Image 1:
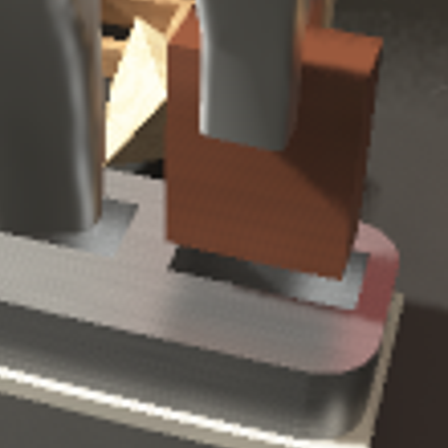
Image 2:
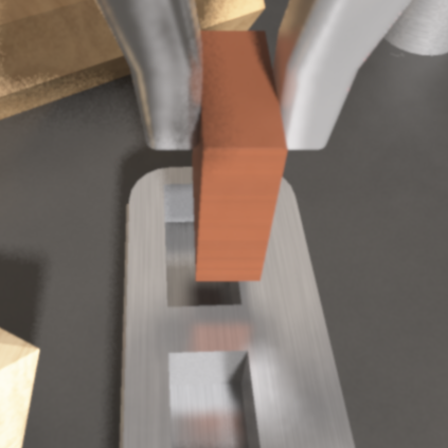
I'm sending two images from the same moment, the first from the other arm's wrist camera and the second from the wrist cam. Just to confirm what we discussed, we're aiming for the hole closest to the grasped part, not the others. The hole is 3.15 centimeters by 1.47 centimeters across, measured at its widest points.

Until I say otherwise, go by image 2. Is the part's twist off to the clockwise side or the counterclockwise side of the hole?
clockwise

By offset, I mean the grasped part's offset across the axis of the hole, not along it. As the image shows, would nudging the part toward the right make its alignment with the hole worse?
Yes
